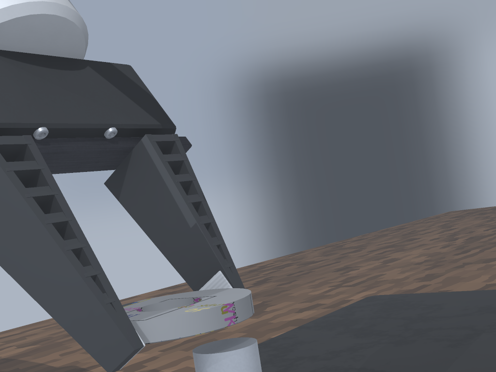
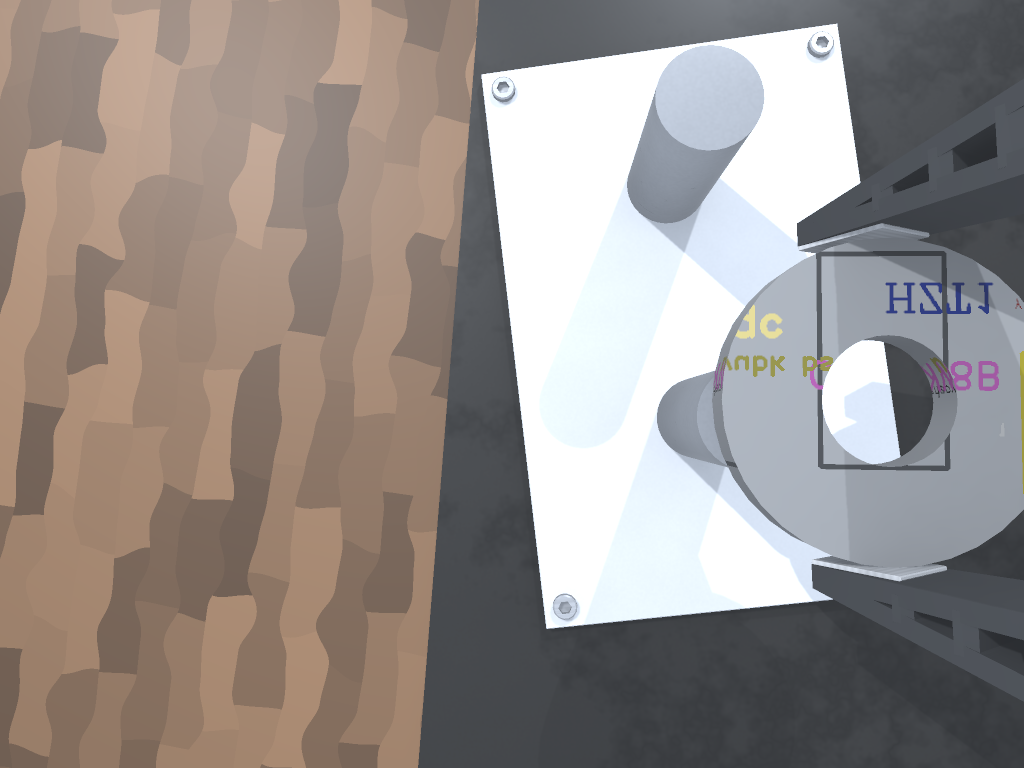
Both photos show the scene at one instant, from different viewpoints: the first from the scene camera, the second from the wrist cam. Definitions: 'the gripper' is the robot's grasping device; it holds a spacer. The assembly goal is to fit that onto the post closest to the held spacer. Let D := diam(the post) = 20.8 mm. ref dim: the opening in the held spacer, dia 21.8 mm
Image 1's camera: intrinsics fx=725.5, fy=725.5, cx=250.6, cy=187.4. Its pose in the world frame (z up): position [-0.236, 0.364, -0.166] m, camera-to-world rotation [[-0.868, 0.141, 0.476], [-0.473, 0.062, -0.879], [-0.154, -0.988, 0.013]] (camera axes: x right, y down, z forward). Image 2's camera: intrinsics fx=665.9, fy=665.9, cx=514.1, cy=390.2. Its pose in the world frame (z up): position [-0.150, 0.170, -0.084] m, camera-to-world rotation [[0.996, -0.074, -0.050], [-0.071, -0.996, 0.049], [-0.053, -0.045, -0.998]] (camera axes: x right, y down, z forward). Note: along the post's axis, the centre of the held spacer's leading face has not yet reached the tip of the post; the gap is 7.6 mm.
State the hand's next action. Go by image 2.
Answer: Shift the spacer 1.8 mm down in the image and 18.0 mm toward the camera. Then guide it straight on.
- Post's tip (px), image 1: [224, 345]
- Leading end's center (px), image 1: [172, 325]
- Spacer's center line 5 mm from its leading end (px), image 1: [170, 310]
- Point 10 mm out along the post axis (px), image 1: [219, 314]
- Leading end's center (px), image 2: [869, 402]
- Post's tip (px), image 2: [752, 416]
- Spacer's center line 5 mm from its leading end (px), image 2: [883, 401]
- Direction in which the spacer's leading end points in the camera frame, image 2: [0.05, 0.04, 1.00]
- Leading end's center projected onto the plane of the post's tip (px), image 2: [849, 403]
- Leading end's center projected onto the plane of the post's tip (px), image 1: [176, 348]
